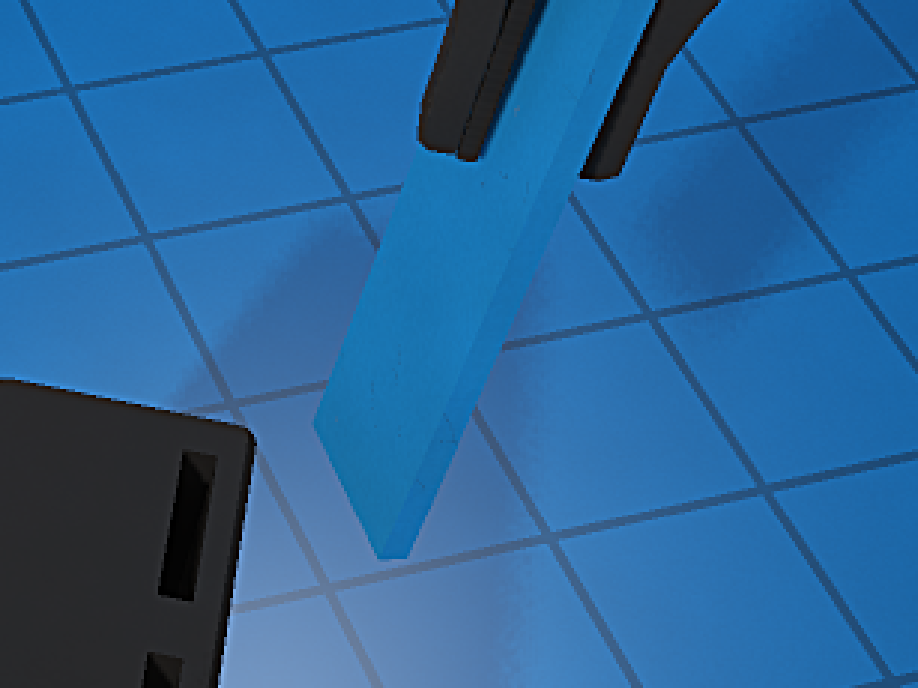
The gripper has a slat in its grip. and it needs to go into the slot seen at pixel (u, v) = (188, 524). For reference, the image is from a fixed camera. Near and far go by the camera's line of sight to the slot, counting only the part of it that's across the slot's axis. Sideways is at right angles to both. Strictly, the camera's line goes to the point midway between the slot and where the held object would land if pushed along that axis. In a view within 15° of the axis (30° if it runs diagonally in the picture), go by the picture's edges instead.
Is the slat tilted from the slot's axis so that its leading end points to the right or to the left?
left

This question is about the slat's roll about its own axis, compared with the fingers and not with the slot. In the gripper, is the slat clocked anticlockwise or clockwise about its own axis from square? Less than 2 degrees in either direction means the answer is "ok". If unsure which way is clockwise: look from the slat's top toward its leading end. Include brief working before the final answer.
Across its leading end, its midline runs from [344, 491] to [372, 489]
Square in the fingers, that would run from [343, 486] to [373, 494]
So it's rolled about 25° anticlockwise
Answer: anticlockwise

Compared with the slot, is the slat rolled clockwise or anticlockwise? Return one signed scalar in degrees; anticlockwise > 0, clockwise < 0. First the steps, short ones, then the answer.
Across its leading end, its midline runs from [344, 491] to [372, 489]
Matched to the slot, that would run from [343, 486] to [373, 494]
So it's rolled about 25° anticlockwise
Answer: 25

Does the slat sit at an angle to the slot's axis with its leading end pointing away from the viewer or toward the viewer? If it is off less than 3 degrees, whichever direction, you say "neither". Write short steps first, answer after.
If it were straight, the slat would be seen about 40° from end-on
It's seen about 47° from end-on
Its top leans 47 - 40 = 7° away from the viewer, so its leading end points toward the viewer
Answer: toward

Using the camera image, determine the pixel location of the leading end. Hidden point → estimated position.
[358, 490]

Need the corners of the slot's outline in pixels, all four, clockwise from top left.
[183, 448], [218, 456], [193, 602], [157, 595]

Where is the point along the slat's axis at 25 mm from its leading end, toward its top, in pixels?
[415, 351]

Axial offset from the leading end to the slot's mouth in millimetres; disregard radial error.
11.1 mm

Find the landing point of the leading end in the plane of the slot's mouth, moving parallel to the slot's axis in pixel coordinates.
[339, 540]

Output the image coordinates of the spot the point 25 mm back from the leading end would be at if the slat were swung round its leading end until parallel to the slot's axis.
[404, 366]
